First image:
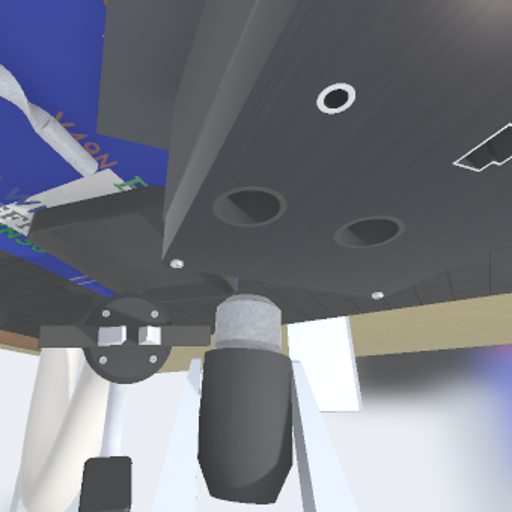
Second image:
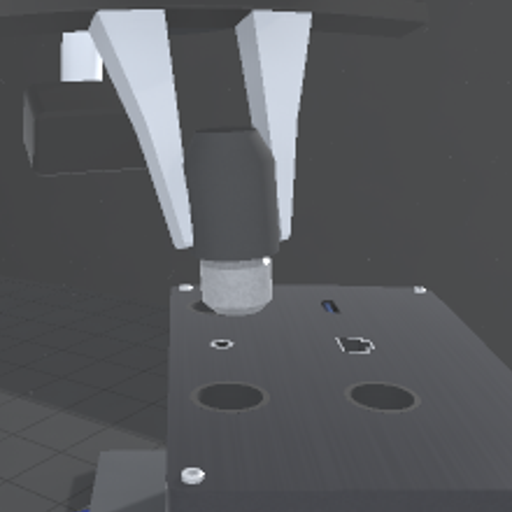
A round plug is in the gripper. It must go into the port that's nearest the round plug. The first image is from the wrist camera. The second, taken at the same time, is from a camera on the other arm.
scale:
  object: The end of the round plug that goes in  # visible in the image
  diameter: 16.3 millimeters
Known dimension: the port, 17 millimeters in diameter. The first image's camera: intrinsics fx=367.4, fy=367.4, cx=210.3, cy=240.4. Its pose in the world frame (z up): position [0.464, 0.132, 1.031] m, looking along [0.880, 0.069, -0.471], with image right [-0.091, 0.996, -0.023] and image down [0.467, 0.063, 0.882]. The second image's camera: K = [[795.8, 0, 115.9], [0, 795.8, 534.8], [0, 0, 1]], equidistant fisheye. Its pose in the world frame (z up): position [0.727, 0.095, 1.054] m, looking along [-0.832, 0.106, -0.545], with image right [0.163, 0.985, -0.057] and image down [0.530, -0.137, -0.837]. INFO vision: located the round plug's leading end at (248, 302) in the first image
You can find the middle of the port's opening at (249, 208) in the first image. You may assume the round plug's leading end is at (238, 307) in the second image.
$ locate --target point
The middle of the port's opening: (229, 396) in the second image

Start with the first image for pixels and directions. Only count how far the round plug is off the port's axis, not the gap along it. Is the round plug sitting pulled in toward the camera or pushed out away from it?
Pushed out away from the camera, 6 mm.

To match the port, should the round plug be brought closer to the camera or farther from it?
Closer

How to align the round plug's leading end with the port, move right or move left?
right

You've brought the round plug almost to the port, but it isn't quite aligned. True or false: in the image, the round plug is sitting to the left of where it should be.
True

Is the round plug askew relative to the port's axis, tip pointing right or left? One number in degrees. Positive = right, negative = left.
+3

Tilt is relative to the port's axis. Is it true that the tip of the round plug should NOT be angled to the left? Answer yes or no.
no
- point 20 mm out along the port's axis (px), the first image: (251, 275)
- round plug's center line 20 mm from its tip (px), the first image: (246, 384)
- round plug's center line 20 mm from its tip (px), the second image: (232, 224)
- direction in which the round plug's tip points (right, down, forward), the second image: [0.11, 0.83, 0.55]
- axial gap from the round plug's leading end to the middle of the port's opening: 25 mm
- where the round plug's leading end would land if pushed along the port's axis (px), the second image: (237, 405)
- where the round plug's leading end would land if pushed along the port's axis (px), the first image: (246, 219)

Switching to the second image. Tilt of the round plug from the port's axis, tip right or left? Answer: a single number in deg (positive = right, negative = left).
+3

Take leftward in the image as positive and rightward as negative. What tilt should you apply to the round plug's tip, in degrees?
3°
